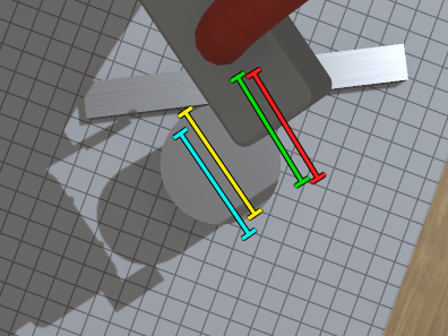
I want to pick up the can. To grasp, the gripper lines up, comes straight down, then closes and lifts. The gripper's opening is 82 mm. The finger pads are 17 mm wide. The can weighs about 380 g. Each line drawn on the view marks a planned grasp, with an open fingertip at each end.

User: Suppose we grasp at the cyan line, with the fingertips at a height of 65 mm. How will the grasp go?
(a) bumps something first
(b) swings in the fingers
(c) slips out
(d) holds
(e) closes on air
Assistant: a
